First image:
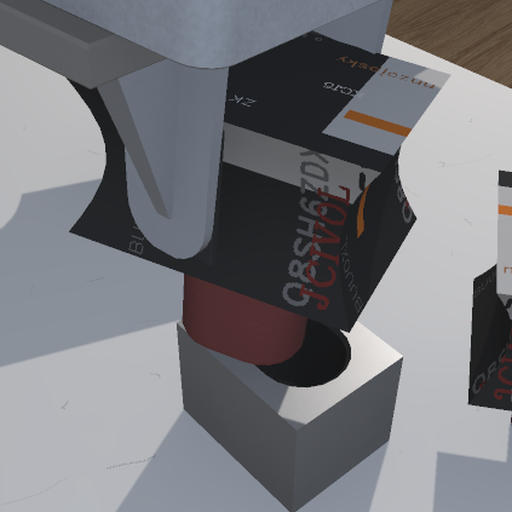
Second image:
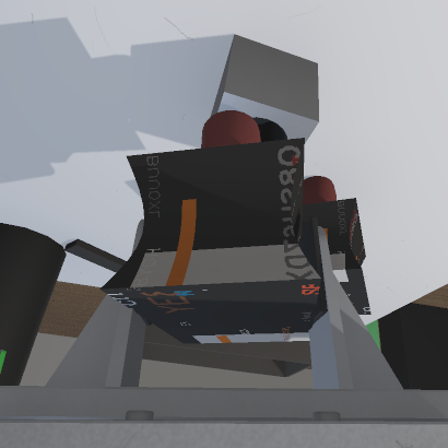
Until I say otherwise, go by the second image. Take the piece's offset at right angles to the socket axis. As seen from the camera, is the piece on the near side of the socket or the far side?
near
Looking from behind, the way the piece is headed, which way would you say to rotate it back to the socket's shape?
Clockwise.
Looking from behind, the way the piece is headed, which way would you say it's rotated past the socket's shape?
Counterclockwise.
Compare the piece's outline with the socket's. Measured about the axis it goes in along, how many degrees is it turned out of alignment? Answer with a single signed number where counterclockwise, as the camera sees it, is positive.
+25 degrees
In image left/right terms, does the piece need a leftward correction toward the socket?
No
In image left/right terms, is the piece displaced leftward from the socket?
Yes
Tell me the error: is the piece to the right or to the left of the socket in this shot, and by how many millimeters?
To the left, 7.3 millimeters
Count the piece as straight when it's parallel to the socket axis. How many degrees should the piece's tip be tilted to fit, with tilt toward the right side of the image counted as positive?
6°
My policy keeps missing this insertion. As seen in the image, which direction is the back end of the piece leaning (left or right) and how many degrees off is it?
Right, 6 degrees
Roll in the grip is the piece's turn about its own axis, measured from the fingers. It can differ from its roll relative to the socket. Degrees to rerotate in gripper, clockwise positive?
+13°
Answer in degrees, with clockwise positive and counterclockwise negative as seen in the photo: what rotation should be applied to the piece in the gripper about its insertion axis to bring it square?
+13°
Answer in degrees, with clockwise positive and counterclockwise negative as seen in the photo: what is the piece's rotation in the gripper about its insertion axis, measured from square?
-13°
